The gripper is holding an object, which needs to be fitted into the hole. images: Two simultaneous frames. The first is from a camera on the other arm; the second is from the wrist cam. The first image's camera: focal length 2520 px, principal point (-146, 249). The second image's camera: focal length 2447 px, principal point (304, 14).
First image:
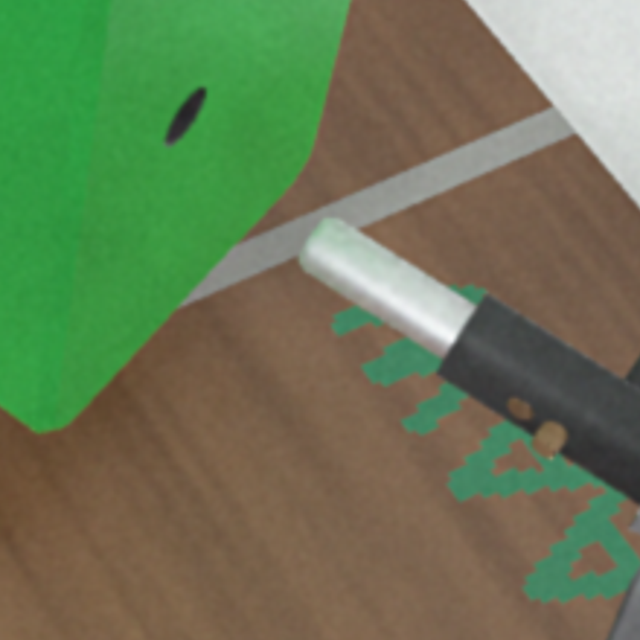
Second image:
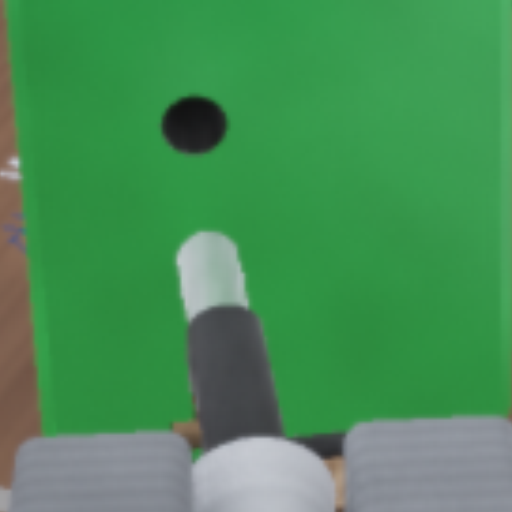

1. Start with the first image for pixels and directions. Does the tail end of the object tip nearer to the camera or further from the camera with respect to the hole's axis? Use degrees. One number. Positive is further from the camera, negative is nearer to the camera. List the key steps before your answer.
If it were straight, the object would be seen about 77° from end-on
It's seen about 82° from end-on
Its tail end leans 82 - 77 = 5° further from the camera, so its tip points nearer to the camera
=> 5

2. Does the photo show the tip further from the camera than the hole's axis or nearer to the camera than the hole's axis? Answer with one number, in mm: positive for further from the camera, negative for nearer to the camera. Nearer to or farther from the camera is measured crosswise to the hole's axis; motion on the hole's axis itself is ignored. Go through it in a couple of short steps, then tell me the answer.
The first image: tip at (312, 239), hole at (185, 116)
The second image: tip at (206, 252), hole at (194, 125)
Let g be the gap along the axis, d the offset away from the first image's camera, and s the offset downward in the first image
s ≈ 2.4 mm
In the first image it looks 12.2 mm out along the axis: 0.96 g + 0.29 d = 12.2
In the second image it looks 9.1 mm out along the axis: 0.44 g + 0.76 d + 0.48 s = 9.1
Solving: g = 11.6 mm, d = 3.8 mm
=> 3.8

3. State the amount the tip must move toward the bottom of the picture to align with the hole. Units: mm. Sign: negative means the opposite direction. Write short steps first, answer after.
Tip at (312, 239), hole at (185, 116)
Gap along the axis ≈ 11.5 mm
Pushed straight in, it lands at (180, 153)
Its miss has a component of 34.1 px toward the bottom of the picture
Scale that way ≈ 14.08 px/mm
Offset = 34.1 / 14.08 = 2.4 mm
=> -2.4
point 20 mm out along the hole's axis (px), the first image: (424, 268)
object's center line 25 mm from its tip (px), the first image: (624, 438)
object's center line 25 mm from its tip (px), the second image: (247, 468)
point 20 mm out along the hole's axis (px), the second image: (206, 254)
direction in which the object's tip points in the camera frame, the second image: [-0.14, -0.45, 0.88]
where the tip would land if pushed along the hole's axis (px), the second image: (199, 179)

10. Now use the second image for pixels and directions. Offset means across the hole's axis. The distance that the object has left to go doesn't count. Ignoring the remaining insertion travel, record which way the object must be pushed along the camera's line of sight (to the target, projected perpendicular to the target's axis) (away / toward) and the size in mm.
Toward, 4.6 mm

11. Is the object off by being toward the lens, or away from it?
Away from the lens, 4.6 mm.
